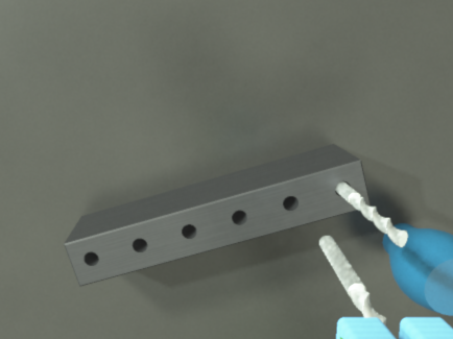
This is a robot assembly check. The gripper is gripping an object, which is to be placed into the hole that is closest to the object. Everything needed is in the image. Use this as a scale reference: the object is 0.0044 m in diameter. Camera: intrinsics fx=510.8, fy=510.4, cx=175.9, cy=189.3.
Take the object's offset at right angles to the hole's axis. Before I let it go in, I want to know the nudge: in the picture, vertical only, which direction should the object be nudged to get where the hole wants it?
Up
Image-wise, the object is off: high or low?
Low
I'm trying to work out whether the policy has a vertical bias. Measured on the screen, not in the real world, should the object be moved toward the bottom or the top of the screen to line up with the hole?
Top
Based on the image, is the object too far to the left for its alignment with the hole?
No
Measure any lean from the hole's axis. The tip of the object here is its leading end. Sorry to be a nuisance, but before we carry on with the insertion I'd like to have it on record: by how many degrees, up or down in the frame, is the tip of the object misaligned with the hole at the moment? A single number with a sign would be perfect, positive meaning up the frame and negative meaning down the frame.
+2.6°
